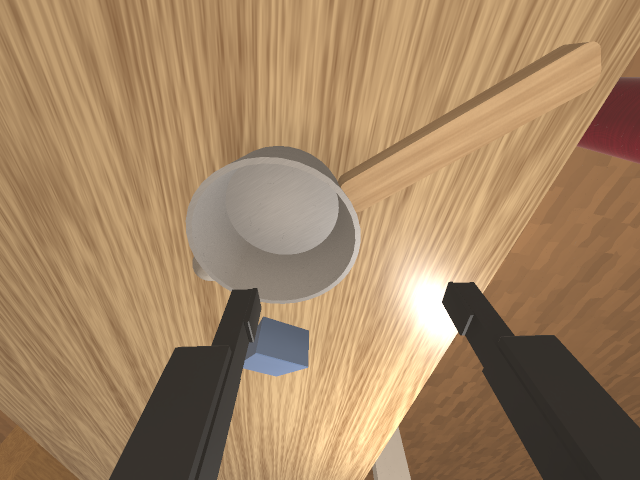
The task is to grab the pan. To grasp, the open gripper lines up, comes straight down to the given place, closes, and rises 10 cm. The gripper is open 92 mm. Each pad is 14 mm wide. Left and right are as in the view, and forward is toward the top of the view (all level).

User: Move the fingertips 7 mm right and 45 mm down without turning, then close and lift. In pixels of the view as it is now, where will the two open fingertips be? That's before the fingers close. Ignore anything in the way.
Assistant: [282, 246] and [425, 241]

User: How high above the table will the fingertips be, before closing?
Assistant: 57 mm

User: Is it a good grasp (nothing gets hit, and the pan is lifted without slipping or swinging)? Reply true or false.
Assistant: false
